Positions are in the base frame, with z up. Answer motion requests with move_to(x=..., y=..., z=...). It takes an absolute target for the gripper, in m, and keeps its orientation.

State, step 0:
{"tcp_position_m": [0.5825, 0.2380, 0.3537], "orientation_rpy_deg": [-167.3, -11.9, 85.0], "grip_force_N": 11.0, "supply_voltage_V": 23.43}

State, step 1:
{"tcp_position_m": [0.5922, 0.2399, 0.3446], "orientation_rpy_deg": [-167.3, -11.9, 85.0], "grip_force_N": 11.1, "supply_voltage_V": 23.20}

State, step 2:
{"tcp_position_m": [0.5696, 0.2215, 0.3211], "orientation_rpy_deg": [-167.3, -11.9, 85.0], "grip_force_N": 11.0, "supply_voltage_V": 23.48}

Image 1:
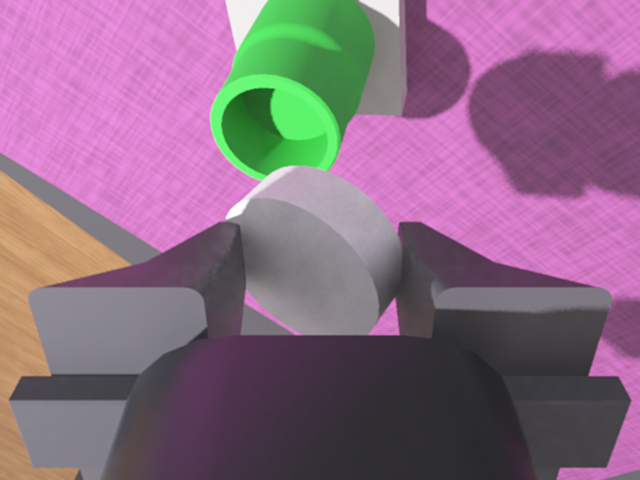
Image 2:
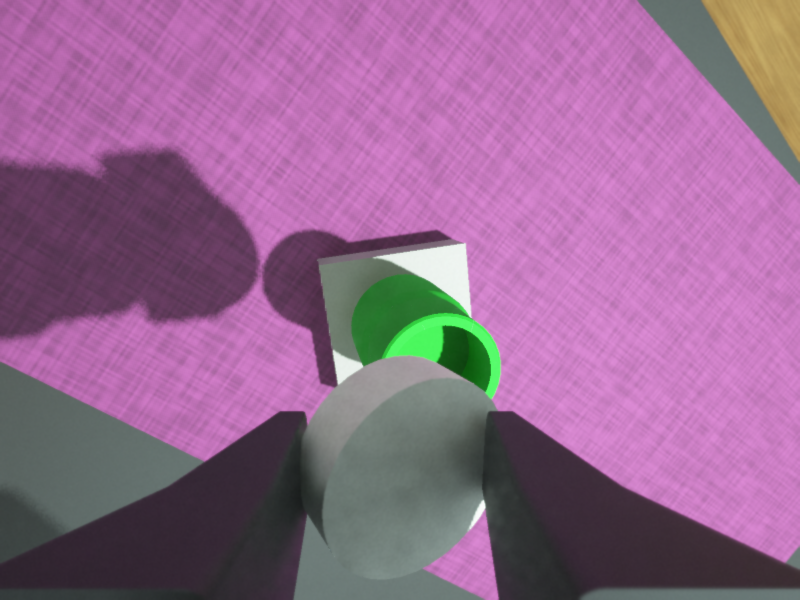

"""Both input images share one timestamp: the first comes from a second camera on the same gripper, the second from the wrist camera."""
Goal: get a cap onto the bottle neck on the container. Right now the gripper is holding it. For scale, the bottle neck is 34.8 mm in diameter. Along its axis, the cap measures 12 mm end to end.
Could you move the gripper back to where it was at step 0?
move_to(x=0.5825, y=0.2380, z=0.3537)
